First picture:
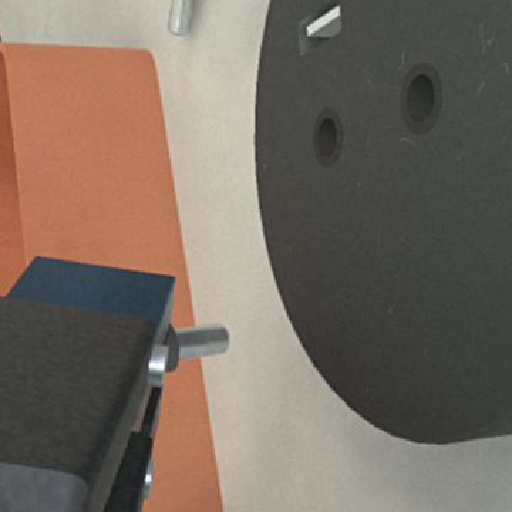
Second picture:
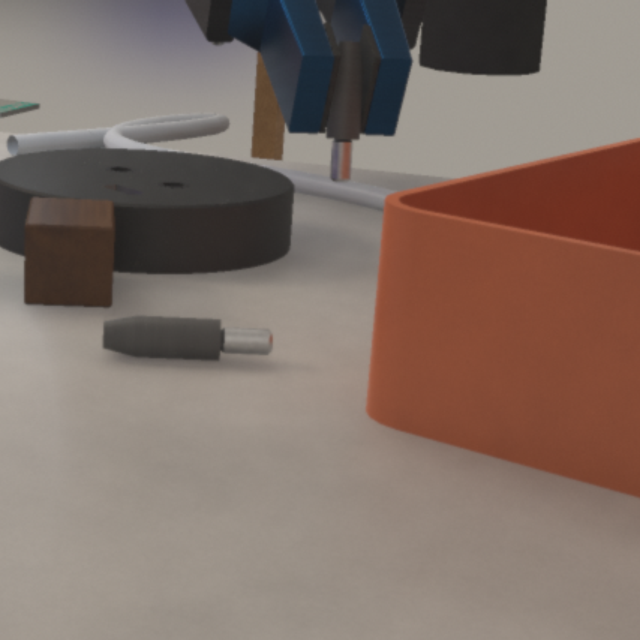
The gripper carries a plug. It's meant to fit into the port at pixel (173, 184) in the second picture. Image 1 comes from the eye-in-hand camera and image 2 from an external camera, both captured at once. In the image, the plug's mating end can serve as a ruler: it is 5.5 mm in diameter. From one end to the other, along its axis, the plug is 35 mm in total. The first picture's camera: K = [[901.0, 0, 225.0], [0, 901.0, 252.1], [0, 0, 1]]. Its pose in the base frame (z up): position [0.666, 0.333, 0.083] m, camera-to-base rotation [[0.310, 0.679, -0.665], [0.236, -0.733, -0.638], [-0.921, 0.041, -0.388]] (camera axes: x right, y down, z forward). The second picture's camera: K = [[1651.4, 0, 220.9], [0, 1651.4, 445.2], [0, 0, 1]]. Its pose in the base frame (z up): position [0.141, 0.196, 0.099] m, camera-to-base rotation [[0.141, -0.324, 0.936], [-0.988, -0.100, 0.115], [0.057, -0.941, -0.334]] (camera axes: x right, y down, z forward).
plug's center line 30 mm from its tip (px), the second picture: [347, 63]
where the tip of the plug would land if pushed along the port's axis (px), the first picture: [248, 335]
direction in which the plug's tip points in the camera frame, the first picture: [0.88, -0.09, 0.47]
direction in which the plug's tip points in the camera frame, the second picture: [-0.04, 0.97, 0.23]
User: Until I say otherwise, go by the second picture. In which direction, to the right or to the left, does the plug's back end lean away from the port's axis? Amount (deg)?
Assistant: left, 0.9 deg
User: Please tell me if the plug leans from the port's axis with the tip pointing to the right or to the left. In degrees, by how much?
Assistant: right, 0.9 deg
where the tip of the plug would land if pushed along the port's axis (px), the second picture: [338, 199]
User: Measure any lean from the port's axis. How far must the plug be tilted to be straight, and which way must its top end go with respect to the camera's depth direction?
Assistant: 6.3 degrees, top end toward the camera
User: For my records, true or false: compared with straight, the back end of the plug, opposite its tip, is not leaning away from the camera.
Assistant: False
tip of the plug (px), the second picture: [340, 181]
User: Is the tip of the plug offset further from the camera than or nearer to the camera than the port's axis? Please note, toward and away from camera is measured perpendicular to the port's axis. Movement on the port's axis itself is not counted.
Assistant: nearer
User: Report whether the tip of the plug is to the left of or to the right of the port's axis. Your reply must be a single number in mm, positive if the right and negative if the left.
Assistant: +43.7
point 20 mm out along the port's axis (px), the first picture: [200, 136]
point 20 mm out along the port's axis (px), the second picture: [177, 108]
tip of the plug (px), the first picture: [224, 337]
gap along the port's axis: 4.7 mm
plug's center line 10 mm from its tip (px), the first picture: [173, 345]
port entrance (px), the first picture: [327, 137]
